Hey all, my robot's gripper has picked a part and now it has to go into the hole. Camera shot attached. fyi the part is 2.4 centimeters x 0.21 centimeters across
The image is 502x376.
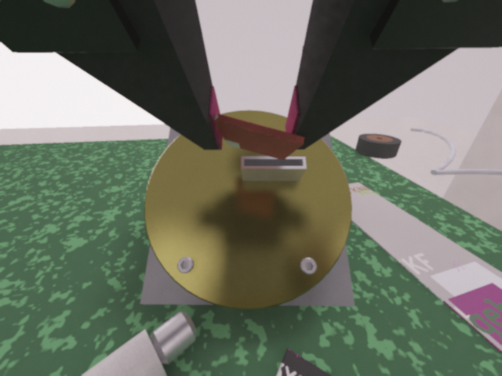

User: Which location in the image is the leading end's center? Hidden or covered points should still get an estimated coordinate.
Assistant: (256, 150)
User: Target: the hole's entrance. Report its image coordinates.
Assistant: (273, 162)
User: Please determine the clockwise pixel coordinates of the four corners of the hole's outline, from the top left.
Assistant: (244, 158), (302, 159), (303, 166), (243, 165)
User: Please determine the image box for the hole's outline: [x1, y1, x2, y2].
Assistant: [243, 158, 303, 166]
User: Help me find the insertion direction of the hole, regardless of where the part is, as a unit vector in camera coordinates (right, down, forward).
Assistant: [0.00, 0.34, 0.94]
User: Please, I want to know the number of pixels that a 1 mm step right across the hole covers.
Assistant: 2.3
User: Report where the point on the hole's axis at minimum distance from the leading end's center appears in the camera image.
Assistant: (274, 157)
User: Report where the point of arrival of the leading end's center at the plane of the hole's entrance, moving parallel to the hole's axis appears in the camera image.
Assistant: (255, 155)
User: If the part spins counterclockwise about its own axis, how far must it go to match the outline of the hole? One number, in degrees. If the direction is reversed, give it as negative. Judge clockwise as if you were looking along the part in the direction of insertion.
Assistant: 15
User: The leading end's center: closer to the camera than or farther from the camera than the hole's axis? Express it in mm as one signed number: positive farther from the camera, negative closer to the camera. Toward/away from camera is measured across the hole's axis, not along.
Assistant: 2.4
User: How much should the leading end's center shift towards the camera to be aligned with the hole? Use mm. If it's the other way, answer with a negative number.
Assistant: 2.4
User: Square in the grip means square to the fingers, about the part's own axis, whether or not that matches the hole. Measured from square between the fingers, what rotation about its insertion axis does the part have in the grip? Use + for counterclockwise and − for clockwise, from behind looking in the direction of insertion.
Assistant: -15°
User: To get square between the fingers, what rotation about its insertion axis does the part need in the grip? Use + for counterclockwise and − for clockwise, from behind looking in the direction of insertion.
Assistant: 15°
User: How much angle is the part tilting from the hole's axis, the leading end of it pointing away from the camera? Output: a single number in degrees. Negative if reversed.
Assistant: 20
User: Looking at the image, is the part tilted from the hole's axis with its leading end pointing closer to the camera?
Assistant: No
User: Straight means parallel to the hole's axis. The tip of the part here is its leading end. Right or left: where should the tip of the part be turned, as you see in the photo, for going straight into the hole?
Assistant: right
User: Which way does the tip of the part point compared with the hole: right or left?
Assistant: Left
